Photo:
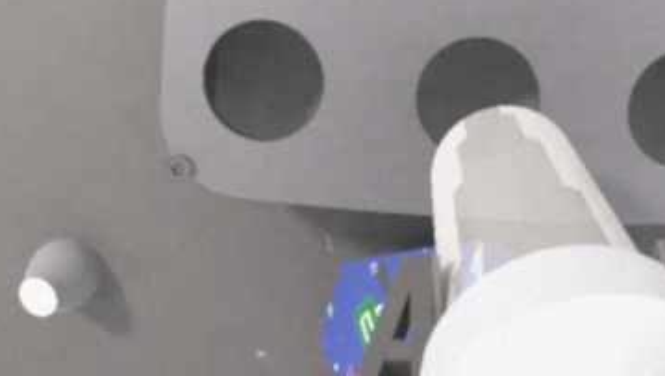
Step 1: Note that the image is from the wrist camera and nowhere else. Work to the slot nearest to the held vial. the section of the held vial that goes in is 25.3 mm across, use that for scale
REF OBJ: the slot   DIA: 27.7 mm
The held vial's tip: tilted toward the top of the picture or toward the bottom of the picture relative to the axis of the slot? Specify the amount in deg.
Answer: up, 4°

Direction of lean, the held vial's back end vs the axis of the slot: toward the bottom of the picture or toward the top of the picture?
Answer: down

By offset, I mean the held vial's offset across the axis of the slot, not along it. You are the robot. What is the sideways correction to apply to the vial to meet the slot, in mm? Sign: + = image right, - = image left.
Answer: -2 mm

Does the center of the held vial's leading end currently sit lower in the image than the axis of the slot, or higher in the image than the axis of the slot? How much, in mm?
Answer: lower, 7 mm

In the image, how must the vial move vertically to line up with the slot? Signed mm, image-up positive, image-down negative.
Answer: +7 mm

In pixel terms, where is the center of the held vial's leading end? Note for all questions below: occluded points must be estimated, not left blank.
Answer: (503, 173)

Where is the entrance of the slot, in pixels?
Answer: (478, 98)

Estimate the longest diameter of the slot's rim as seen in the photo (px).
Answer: 125 px

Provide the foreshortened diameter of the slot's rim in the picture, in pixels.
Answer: 121 px

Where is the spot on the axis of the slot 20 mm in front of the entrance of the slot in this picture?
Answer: (485, 114)

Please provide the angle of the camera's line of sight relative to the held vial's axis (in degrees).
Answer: 19°

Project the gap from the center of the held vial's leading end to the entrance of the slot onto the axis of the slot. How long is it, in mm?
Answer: Can't tell exactly from nearly end-on: probably 24 to 44 mm. A side view would settle it.

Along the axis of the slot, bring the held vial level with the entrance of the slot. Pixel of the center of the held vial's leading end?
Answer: (484, 130)

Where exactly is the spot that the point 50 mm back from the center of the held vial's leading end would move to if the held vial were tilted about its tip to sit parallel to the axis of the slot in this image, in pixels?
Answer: (545, 273)

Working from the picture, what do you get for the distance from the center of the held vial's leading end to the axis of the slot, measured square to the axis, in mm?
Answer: 7 mm
